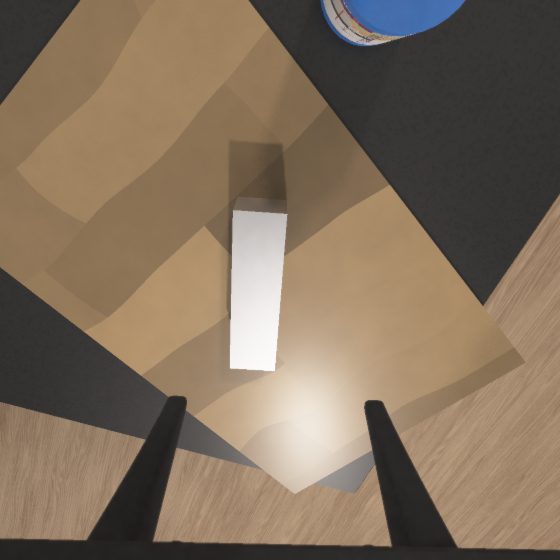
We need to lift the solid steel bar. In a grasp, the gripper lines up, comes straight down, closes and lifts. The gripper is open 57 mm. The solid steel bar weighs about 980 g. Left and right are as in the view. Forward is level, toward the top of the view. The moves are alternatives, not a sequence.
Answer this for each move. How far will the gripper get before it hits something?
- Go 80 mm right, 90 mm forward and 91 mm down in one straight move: All the way
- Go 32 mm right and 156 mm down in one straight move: About 149 mm
